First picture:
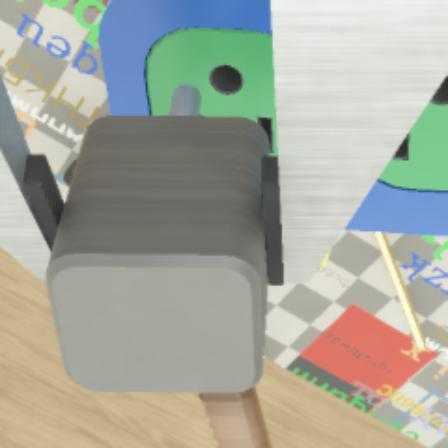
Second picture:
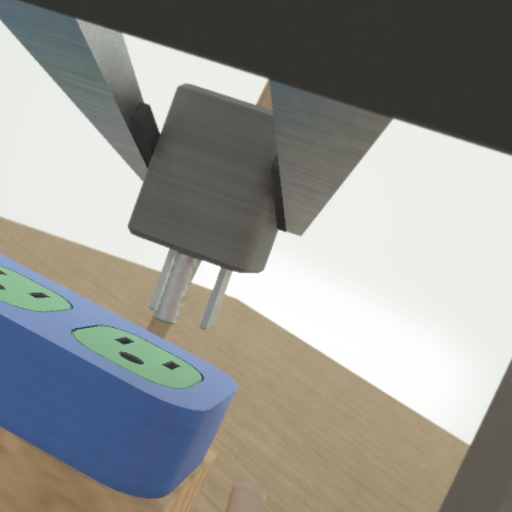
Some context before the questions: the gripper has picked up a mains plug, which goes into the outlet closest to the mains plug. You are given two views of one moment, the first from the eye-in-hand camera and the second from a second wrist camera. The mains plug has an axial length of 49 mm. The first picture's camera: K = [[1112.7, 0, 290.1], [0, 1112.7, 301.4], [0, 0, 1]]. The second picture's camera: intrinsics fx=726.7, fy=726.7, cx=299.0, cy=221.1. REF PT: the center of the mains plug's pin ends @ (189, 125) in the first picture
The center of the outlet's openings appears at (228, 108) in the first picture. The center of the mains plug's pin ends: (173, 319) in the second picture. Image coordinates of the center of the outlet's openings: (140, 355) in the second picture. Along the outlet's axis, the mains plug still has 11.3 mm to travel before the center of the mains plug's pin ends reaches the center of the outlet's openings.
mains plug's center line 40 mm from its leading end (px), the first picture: (164, 286)
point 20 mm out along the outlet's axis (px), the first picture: (207, 177)
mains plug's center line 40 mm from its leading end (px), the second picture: (234, 150)
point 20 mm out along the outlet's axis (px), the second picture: (178, 276)
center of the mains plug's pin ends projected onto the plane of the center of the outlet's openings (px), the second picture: (151, 365)
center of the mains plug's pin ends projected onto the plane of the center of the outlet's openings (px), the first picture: (202, 88)

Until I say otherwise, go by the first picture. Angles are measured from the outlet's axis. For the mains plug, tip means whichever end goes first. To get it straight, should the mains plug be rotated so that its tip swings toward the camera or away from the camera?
Toward the camera

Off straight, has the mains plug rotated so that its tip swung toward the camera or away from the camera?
Away from the camera

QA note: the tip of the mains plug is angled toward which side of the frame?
Left

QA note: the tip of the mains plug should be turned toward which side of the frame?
Right

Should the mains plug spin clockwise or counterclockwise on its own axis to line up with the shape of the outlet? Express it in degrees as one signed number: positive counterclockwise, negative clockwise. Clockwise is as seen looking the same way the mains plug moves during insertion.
1

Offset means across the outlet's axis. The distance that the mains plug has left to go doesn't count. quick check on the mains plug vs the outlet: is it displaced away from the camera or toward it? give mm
toward the camera, 2.2 mm

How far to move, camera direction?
2.2 mm away from the camera.
